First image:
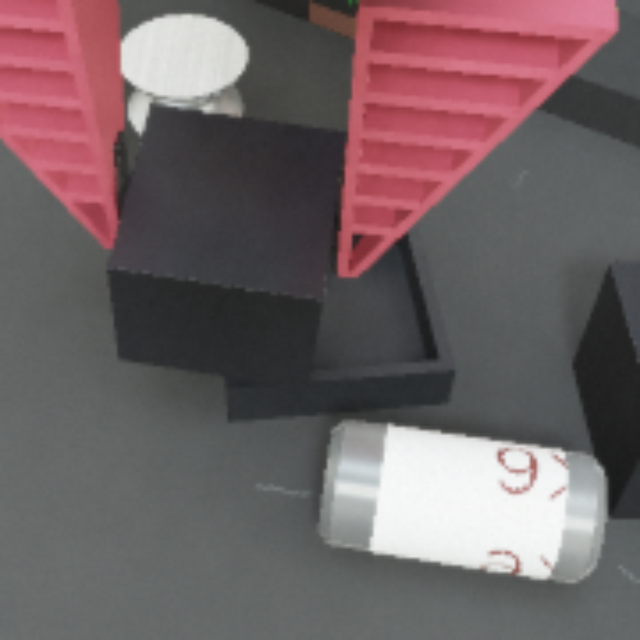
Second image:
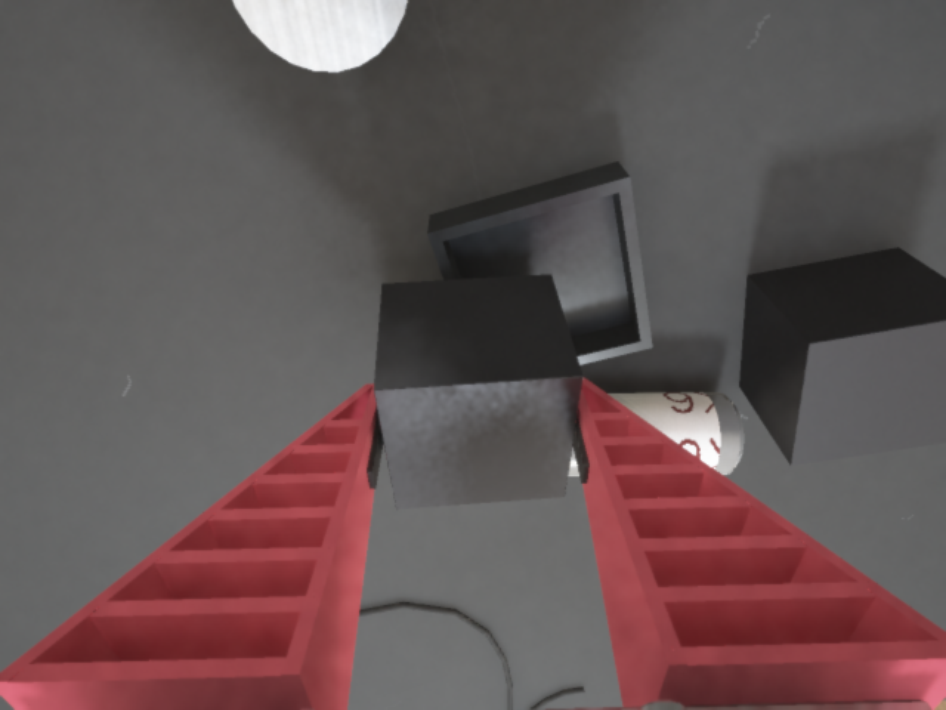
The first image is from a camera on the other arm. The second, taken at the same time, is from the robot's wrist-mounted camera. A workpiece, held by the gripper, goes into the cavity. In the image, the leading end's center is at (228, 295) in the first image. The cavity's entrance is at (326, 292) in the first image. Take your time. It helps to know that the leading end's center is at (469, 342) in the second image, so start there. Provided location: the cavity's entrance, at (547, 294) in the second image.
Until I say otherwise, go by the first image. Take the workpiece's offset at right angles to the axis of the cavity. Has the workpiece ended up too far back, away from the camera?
No
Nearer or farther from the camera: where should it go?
farther
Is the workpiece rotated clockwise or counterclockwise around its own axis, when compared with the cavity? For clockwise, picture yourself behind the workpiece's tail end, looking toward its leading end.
Clockwise
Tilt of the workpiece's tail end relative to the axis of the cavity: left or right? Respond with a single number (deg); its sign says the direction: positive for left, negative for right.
-2
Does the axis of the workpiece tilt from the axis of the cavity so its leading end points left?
Yes
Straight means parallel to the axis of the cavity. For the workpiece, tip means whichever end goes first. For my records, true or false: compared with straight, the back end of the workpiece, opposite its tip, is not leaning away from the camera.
True
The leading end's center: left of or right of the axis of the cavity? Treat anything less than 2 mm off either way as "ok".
Left
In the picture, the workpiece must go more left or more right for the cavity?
More right
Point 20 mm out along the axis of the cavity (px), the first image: (332, 221)
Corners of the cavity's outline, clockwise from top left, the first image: (222, 229), (403, 216), (440, 360), (240, 376)
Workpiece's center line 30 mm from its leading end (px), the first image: (232, 200)
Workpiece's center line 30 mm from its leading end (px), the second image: (479, 445)
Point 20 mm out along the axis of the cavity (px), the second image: (559, 342)
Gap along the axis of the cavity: 5.9 mm
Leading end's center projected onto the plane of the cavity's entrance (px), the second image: (468, 329)
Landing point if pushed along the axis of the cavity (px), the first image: (228, 314)
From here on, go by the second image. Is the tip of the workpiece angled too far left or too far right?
Too far left
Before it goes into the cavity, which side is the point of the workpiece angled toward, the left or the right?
It's angled toward the left.
